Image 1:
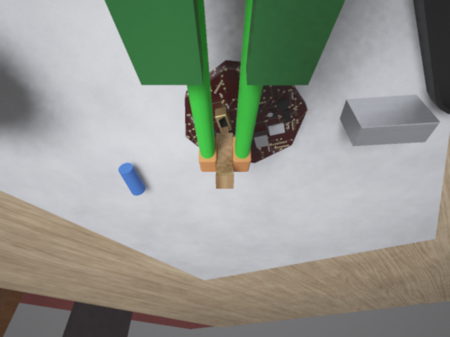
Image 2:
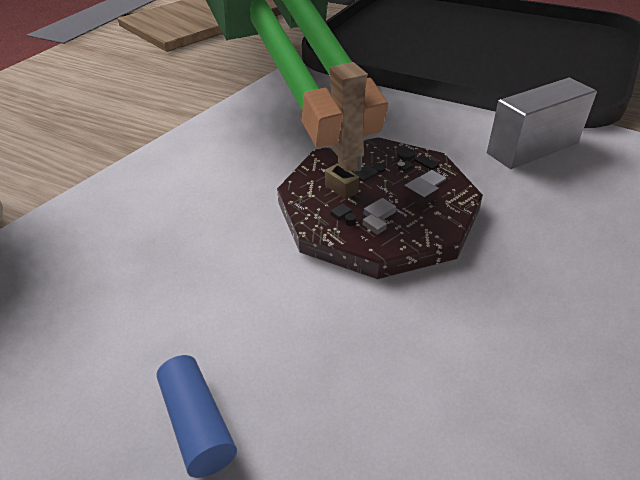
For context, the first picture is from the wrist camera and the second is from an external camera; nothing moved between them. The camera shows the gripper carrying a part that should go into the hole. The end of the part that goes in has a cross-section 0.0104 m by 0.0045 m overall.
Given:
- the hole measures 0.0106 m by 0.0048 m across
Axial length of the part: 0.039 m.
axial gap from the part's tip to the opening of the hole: 5 mm
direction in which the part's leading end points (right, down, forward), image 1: [0.00, -0.76, 0.65]
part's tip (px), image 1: [224, 132]
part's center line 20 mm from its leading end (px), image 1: [224, 155]
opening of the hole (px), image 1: [223, 123]
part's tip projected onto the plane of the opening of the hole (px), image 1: [224, 127]
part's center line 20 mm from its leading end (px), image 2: [347, 120]
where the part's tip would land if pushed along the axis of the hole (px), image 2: [346, 175]
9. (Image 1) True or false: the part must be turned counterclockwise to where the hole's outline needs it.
True
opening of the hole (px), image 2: [341, 172]
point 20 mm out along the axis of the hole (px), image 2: [342, 129]
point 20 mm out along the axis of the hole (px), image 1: [223, 146]
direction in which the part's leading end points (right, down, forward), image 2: [0.02, 0.74, 0.67]
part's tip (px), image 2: [346, 165]
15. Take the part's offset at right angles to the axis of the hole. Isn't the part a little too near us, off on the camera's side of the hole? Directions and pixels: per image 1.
No
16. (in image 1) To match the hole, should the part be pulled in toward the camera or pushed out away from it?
Pulled in
